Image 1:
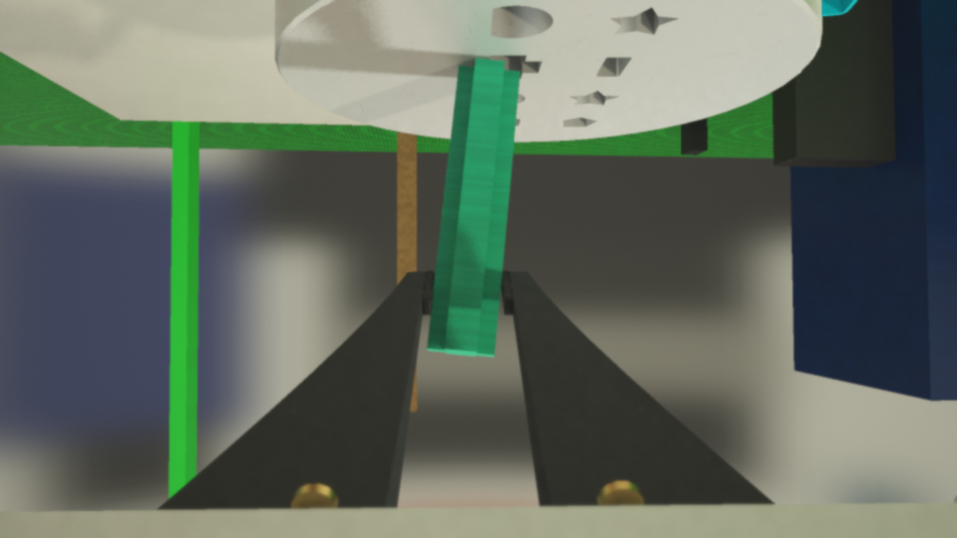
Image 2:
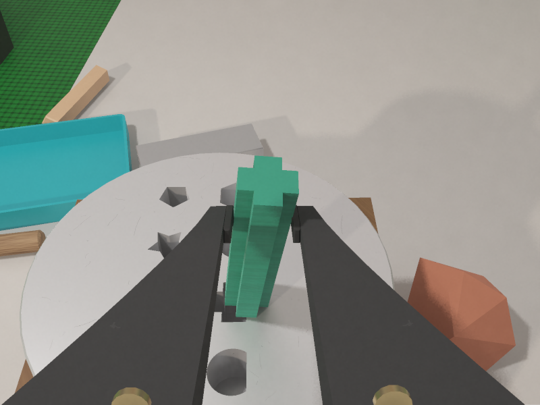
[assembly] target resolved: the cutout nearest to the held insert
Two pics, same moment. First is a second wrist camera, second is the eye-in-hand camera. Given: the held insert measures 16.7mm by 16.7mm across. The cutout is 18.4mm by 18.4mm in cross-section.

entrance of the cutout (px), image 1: x=506, y=67
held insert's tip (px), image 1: x=489, y=75
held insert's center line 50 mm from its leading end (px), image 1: x=471, y=251
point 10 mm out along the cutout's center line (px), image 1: x=506, y=103
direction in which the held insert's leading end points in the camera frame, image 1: [0.10, -0.98, 0.20]
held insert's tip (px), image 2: x=246, y=296
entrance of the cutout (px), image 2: x=234, y=301
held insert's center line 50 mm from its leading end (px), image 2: x=259, y=229
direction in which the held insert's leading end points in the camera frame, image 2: [-0.12, 0.56, 0.82]
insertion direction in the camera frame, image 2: [-0.01, 0.70, 0.72]
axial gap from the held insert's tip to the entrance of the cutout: 2 mm
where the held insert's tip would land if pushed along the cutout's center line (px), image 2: x=246, y=299
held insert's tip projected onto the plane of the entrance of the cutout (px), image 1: x=488, y=68
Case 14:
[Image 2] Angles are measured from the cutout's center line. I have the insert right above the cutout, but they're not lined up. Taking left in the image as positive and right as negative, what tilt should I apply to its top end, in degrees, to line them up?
5°
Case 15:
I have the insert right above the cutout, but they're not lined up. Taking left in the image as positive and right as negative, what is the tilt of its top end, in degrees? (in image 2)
-5°
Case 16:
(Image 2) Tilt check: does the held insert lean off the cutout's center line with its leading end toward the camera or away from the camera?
away
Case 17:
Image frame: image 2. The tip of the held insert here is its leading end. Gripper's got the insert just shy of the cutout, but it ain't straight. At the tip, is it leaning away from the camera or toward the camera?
Away
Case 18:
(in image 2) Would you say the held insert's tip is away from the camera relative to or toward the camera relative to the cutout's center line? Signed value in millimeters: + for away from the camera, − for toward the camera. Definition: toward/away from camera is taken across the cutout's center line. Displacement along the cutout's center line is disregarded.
0
